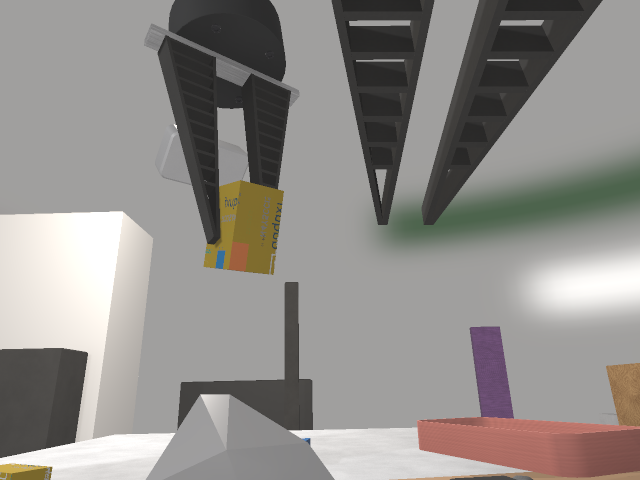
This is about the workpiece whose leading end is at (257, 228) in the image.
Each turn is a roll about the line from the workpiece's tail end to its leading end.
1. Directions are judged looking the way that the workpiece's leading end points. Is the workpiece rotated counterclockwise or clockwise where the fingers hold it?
clockwise
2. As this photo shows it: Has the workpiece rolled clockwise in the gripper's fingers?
no
